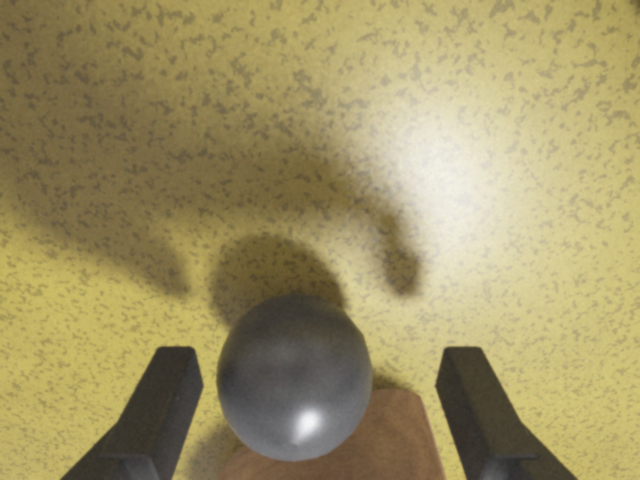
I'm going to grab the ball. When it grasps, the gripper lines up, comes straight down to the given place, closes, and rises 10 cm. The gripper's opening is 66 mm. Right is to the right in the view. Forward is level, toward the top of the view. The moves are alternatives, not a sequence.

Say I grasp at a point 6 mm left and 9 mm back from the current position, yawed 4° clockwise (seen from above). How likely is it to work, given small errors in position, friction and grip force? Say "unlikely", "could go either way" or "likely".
likely

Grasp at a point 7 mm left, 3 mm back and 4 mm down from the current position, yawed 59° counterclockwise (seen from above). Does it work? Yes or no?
Yes

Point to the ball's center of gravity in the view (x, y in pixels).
(295, 370)
